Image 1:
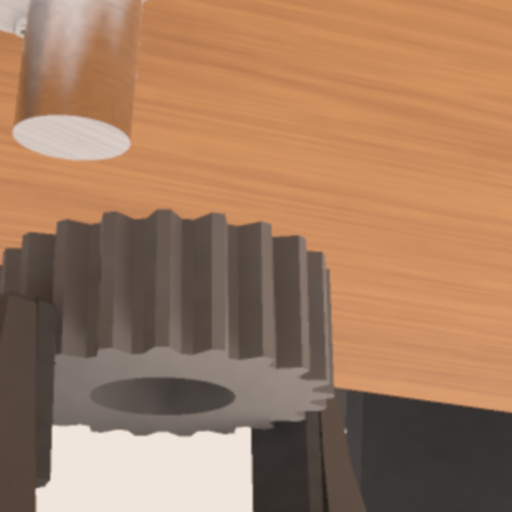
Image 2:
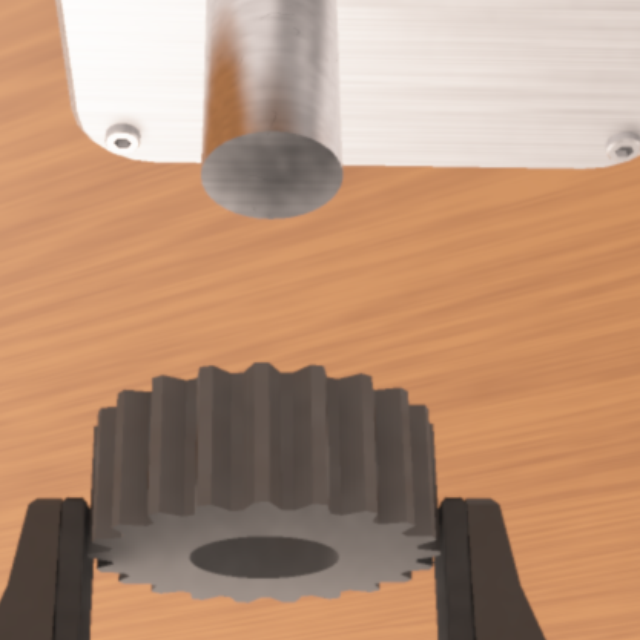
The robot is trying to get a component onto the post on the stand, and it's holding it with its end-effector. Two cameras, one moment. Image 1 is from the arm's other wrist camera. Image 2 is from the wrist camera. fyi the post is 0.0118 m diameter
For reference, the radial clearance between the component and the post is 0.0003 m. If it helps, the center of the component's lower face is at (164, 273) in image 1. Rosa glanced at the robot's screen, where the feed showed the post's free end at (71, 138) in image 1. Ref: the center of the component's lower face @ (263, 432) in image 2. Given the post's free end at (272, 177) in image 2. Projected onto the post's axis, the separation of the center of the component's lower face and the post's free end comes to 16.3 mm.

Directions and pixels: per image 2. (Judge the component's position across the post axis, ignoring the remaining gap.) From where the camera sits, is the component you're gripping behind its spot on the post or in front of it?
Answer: Behind
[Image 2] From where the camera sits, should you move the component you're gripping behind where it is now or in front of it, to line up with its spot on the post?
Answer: In front
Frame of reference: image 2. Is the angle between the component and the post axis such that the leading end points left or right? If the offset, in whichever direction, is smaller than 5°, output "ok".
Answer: ok
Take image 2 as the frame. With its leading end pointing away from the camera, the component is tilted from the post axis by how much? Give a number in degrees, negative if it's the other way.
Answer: -5
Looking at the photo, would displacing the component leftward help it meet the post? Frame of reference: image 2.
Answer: No
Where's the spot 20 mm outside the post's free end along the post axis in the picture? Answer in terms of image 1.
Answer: (51, 332)
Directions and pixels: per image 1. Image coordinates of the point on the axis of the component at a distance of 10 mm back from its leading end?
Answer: (162, 382)
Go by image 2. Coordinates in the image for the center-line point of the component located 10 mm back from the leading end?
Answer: (264, 543)
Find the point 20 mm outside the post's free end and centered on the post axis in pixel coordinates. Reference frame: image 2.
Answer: (272, 388)
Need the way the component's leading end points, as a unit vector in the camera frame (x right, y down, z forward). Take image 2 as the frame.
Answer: [0.00, -0.92, 0.40]
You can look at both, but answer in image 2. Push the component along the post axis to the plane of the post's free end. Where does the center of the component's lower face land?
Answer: (263, 274)
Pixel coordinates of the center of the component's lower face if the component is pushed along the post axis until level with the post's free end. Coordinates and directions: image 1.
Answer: (177, 105)
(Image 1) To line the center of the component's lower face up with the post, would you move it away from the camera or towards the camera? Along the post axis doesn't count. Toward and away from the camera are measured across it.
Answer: Away
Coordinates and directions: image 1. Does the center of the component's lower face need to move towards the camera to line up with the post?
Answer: No
